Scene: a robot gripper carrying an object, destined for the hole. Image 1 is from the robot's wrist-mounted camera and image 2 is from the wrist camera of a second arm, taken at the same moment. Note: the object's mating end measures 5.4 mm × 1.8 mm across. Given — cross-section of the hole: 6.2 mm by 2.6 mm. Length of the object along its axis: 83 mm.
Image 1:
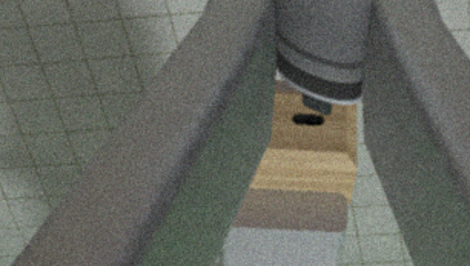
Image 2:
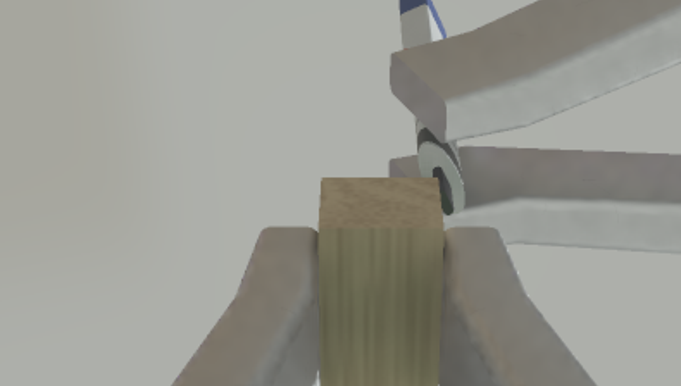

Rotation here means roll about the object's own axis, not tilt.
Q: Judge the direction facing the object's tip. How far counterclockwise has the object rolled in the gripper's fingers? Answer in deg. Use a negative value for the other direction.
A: 25

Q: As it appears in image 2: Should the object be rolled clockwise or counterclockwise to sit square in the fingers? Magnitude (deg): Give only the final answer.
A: 25° clockwise

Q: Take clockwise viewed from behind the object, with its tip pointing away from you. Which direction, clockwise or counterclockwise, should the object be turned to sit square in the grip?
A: Counterclockwise

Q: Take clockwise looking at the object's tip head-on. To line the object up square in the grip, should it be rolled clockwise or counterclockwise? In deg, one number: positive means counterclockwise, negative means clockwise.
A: -25
